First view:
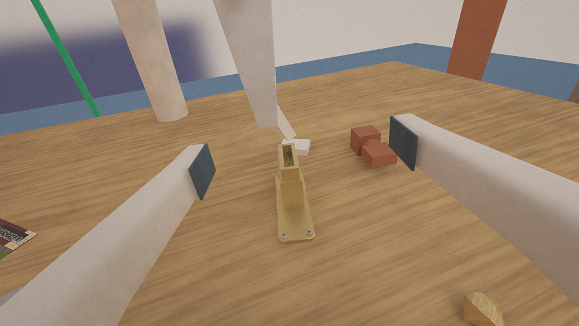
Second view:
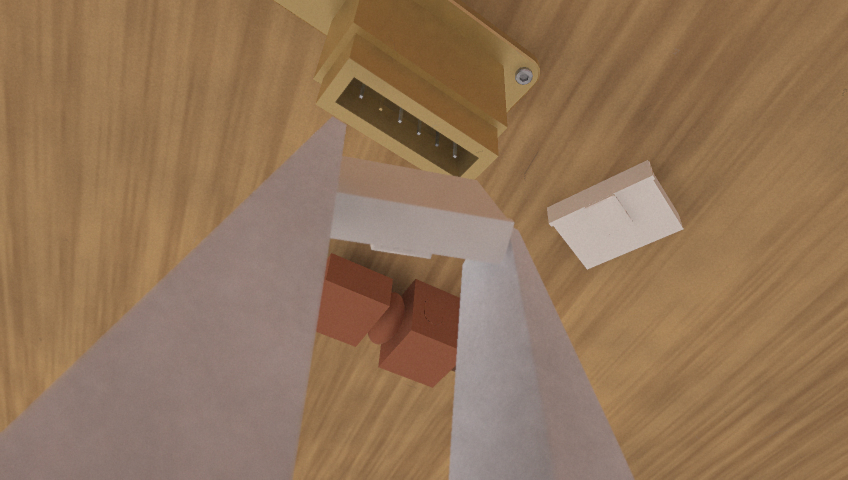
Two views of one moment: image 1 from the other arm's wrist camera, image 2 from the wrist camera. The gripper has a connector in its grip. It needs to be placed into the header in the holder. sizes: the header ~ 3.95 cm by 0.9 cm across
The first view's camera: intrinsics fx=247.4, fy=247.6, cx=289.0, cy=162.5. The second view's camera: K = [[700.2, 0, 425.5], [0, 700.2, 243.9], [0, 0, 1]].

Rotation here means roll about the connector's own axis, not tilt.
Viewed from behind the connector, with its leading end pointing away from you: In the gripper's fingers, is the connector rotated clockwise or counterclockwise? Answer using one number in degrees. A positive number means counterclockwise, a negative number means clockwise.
21.6

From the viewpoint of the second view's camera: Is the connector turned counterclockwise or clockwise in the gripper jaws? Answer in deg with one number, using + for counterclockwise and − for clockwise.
21.6

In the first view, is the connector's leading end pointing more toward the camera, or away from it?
away
